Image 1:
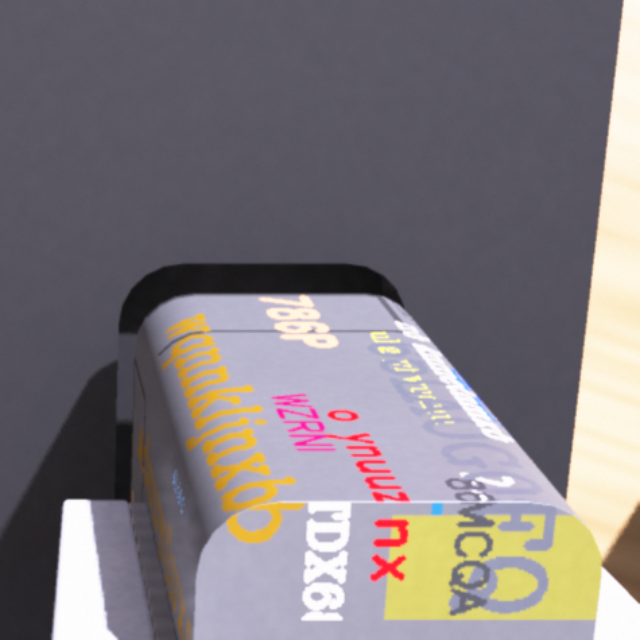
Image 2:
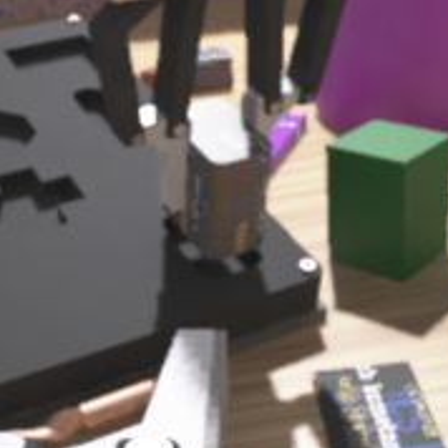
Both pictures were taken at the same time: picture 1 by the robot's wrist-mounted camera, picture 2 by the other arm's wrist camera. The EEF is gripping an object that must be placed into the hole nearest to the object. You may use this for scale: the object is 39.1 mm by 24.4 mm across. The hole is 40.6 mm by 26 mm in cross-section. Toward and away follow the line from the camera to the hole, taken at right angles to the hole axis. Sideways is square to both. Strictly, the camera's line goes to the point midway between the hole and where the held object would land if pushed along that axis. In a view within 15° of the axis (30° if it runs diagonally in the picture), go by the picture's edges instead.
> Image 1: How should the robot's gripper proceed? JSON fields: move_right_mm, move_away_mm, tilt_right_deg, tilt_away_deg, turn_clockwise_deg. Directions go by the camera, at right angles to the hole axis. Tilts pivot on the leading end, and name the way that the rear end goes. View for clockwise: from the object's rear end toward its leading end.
{"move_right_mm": -0.1, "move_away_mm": 0.2, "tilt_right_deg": 0, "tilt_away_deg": 0, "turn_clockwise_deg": 0}
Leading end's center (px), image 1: (267, 504)
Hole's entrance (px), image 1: (254, 472)
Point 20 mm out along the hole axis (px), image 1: (294, 573)
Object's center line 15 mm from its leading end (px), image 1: (300, 584)
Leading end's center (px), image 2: (212, 224)
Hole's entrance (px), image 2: (211, 239)
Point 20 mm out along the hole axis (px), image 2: (214, 196)
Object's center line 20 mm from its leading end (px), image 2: (215, 180)
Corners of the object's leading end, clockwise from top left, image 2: (159, 204), (215, 188), (267, 245), (208, 263)
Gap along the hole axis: 7 mm
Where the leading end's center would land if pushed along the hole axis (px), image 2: (211, 239)
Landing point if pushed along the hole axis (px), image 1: (254, 471)
